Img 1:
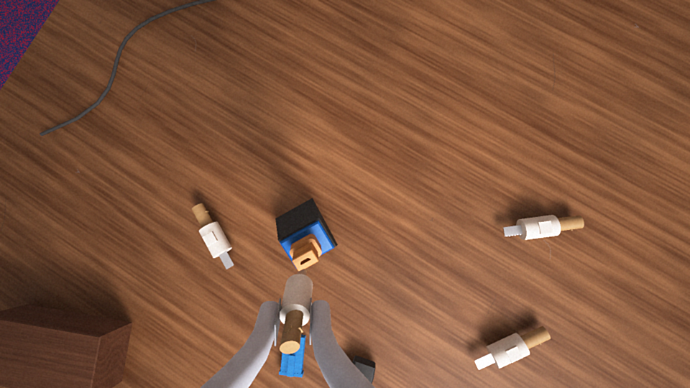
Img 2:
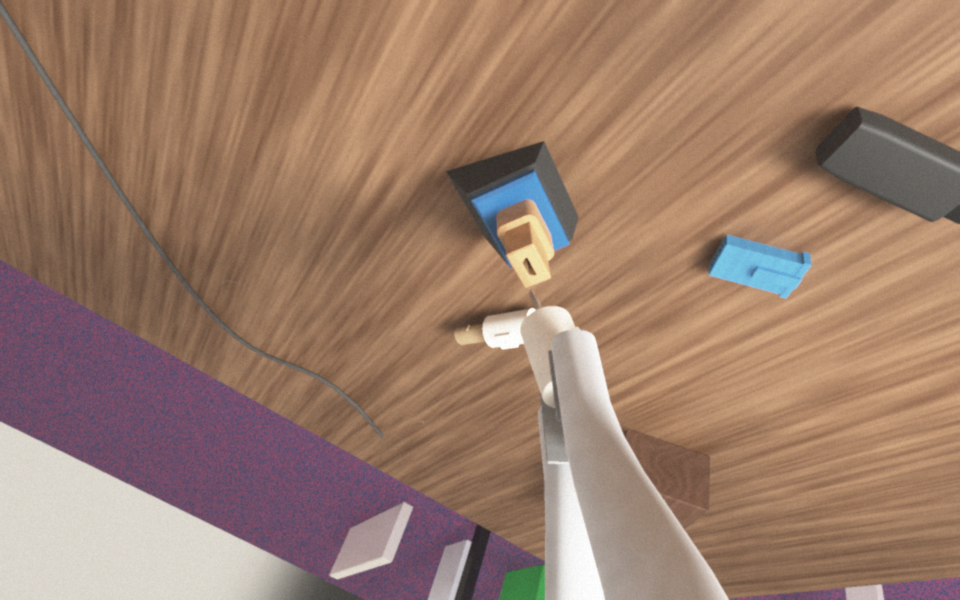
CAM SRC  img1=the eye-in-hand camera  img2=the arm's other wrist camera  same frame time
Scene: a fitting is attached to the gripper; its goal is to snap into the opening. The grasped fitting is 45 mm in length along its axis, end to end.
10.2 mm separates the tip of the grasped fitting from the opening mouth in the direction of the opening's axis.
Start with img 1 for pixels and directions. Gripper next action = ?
Tilt the fitting's tail end 2° right and 12° to the near side, pivoting on its leading end. Shift the fitting 1.4 mm right and 0.8 mm to the near side. Then slide it straight in.
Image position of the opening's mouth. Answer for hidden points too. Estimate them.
[305, 261]
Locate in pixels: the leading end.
[301, 270]
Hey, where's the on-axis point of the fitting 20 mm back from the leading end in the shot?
[297, 299]
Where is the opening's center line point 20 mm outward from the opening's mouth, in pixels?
[304, 278]
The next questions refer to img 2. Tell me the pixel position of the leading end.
[533, 296]
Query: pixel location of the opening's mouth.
[528, 267]
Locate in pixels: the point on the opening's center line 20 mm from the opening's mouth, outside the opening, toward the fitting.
[534, 317]
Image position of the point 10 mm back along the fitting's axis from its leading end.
[544, 324]
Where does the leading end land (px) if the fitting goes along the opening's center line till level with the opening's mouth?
[530, 272]
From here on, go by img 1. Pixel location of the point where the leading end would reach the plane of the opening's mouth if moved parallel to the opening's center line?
[302, 262]
